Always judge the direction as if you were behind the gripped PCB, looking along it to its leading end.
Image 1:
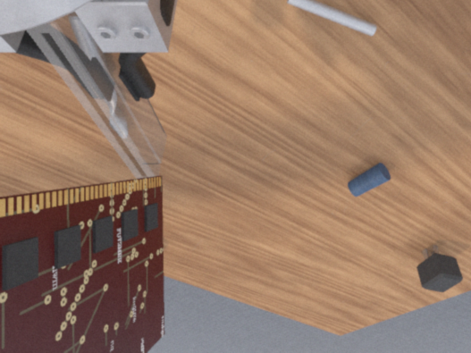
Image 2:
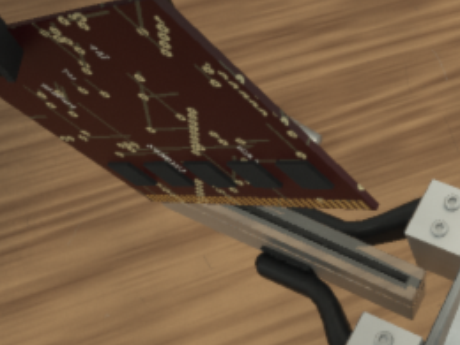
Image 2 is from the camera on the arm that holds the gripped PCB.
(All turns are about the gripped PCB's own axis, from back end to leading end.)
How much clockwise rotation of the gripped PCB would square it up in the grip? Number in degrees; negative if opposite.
-22
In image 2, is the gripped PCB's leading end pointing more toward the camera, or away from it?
Away
